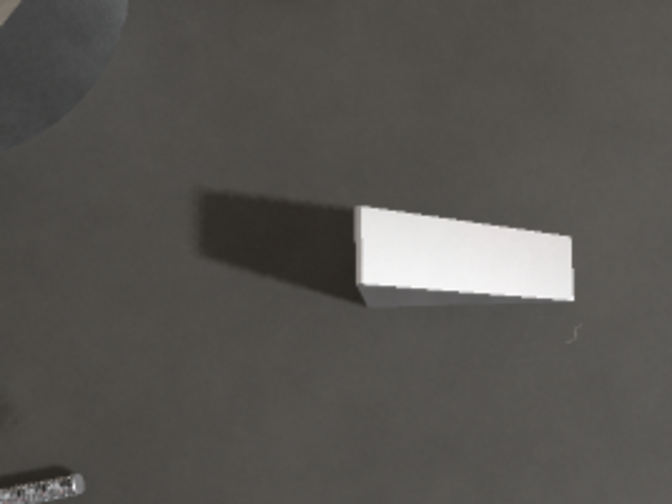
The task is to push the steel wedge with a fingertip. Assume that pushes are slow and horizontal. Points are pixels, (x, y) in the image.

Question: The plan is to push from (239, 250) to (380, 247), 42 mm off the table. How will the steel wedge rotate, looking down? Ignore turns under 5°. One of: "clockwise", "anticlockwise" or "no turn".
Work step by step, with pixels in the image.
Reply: In the image, it goes mostly right.
The center of mass is at (440, 264). Projected to the push's height, it's at (443, 246).
The push's line passes through the center of mass.
Pushing right, through the center of mass, slides it with almost no turn.
Answer: no turn
